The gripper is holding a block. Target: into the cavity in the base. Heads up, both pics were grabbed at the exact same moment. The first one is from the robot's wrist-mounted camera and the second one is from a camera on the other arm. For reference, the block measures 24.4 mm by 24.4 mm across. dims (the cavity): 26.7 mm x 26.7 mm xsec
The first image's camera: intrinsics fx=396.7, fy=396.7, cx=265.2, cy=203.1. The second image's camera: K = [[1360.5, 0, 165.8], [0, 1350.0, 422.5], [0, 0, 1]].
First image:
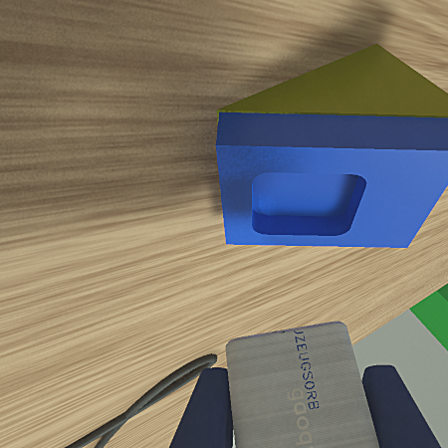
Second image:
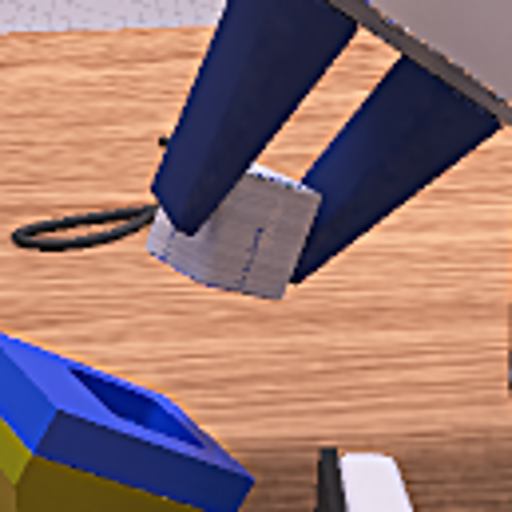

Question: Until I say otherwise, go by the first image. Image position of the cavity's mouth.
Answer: [305, 207]
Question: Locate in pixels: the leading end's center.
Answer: [284, 343]
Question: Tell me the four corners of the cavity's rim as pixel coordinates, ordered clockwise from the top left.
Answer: [252, 172], [370, 174], [347, 236], [252, 234]
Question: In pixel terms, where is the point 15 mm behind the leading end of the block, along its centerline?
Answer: [298, 420]
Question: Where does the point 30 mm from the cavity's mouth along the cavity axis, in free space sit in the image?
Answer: [312, 325]
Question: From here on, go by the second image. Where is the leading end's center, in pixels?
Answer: [212, 276]
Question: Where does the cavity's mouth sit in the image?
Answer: [136, 407]
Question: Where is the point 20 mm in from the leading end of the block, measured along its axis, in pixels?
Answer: [244, 188]
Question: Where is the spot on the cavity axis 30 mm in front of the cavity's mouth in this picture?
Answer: [204, 286]
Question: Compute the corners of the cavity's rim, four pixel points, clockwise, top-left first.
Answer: [62, 363], [154, 398], [211, 452], [115, 417]
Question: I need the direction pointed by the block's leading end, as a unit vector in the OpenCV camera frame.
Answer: [-0.33, 0.90, 0.27]
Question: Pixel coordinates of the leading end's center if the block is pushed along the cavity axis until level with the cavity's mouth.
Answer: [141, 401]
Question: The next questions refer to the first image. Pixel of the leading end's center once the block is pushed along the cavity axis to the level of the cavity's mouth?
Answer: [282, 221]
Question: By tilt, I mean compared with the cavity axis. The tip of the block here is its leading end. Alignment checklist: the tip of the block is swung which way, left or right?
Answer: left
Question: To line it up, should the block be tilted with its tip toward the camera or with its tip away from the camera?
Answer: Tilt it 4° with its tip away from the camera.
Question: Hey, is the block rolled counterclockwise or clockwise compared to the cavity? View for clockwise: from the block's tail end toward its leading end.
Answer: counterclockwise
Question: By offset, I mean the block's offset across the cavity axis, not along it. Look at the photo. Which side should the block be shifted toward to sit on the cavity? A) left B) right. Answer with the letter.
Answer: B
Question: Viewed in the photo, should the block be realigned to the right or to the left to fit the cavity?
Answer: Right
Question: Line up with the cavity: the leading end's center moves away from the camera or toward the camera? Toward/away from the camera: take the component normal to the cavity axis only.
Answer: toward
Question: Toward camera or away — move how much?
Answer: 6.0 mm toward the camera.
